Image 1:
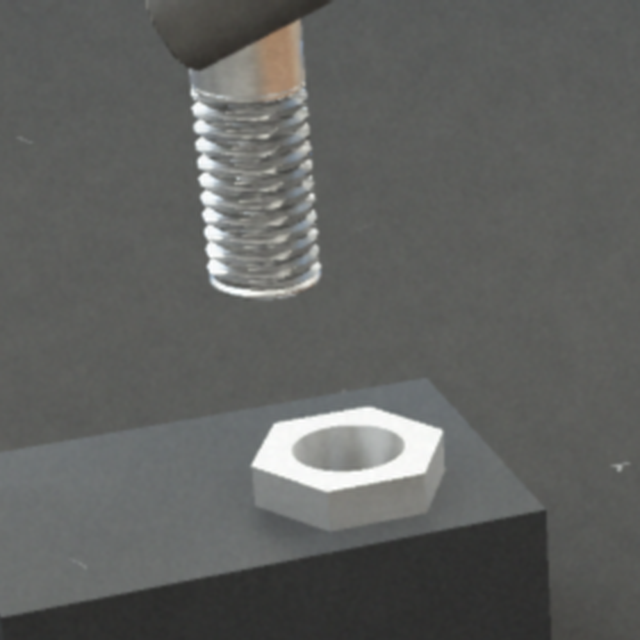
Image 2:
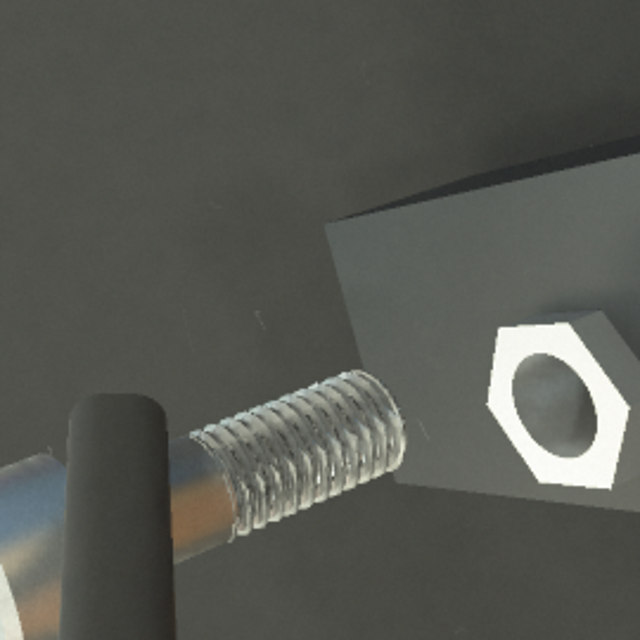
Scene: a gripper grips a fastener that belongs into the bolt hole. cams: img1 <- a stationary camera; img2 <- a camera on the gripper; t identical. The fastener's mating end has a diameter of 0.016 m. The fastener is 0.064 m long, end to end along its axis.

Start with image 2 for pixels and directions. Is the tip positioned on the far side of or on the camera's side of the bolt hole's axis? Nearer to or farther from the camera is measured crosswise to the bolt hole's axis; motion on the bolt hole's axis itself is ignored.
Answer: Far side

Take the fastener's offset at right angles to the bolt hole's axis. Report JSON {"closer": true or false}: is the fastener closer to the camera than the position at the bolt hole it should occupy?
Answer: {"closer": false}

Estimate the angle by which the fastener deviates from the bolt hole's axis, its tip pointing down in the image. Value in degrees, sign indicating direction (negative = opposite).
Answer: 0
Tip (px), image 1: (265, 280)
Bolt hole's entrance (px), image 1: (348, 447)
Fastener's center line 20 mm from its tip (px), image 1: (253, 146)
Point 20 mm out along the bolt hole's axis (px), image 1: (338, 321)
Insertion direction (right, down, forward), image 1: [-0.03, 0.87, 0.49]
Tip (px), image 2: (374, 418)
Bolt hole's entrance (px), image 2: (553, 406)
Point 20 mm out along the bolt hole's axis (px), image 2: (449, 451)
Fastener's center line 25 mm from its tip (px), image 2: (231, 477)
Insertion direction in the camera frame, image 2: [0.87, -0.31, 0.38]
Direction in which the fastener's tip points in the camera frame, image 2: [0.87, -0.31, 0.38]
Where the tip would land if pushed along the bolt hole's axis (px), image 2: (503, 365)
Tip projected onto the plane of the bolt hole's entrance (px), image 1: (280, 440)

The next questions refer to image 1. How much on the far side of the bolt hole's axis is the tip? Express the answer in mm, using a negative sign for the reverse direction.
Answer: +4.0

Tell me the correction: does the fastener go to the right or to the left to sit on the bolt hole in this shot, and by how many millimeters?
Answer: To the right, 9.7 millimeters
